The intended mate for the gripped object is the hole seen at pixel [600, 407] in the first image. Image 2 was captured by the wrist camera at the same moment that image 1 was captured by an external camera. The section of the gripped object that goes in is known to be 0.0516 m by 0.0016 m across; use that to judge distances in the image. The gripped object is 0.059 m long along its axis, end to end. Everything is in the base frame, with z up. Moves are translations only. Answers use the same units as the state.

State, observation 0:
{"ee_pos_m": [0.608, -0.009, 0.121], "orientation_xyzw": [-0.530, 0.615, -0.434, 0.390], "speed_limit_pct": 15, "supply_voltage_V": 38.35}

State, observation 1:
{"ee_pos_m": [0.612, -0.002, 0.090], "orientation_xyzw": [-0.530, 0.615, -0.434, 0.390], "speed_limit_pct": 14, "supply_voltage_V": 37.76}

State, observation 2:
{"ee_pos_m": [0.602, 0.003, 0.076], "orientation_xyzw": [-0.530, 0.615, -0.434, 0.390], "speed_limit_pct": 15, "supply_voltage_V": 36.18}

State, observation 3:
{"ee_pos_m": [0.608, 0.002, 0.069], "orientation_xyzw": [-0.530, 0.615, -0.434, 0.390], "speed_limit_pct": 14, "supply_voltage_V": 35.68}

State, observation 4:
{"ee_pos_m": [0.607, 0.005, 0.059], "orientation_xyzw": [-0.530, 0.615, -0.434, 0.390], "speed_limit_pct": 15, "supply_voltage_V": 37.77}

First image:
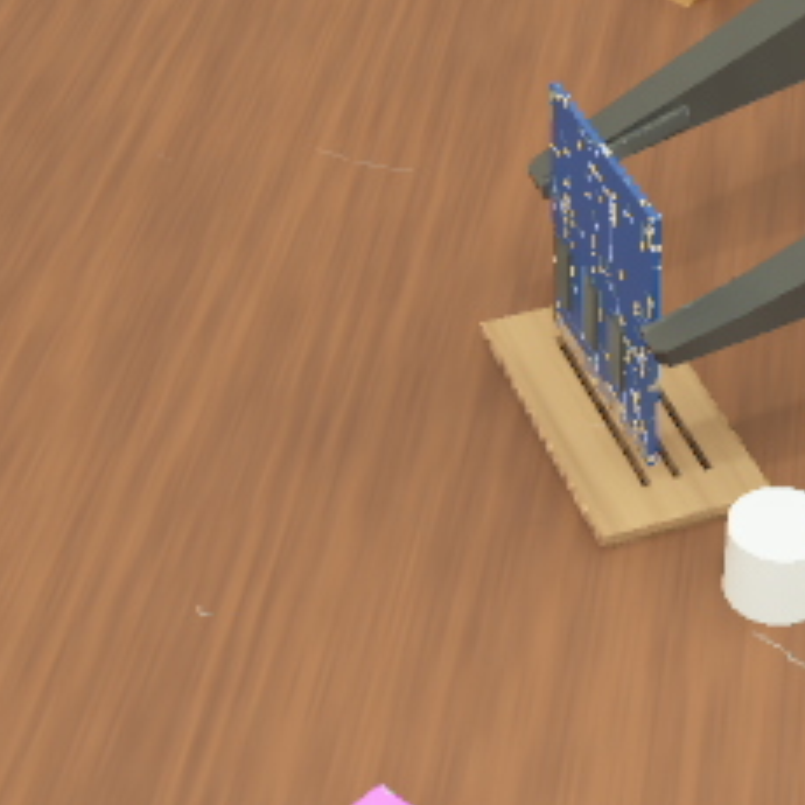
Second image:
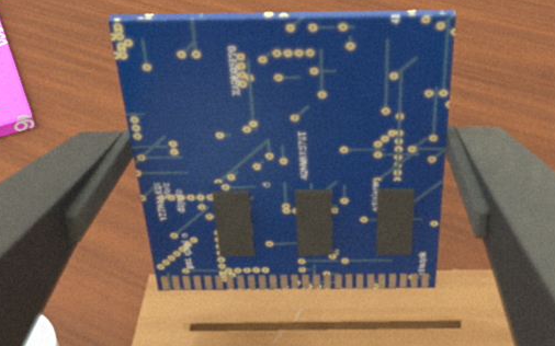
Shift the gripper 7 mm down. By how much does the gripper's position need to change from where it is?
[0.000, 0.000, -0.007]
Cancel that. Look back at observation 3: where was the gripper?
[0.608, 0.002, 0.069]
